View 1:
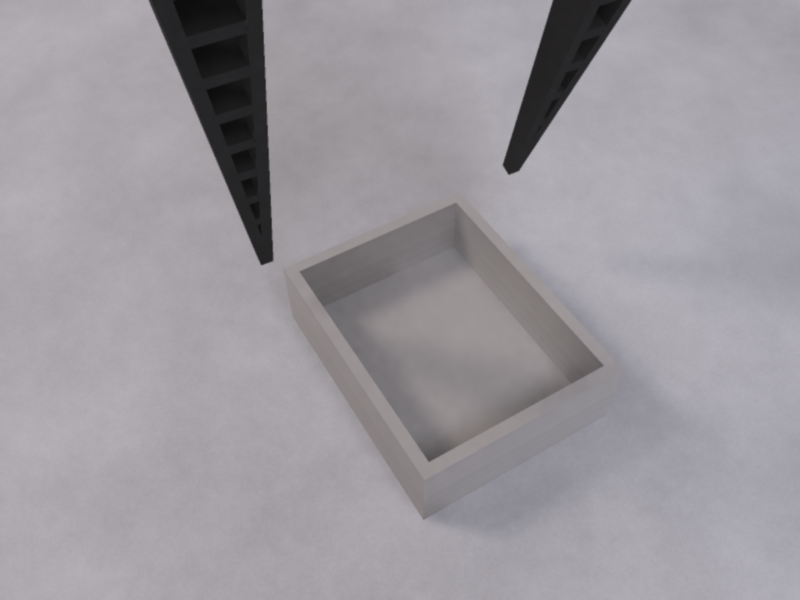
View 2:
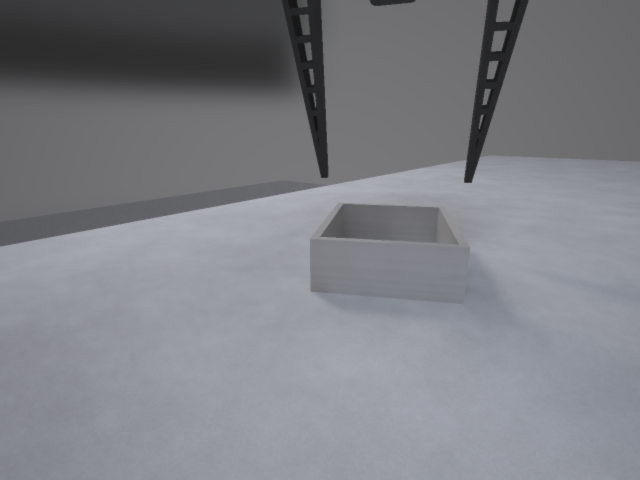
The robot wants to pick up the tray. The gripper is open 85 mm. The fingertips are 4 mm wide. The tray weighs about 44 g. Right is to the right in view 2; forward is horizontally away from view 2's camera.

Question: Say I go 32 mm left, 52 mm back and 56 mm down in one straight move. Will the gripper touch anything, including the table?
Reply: Yes.
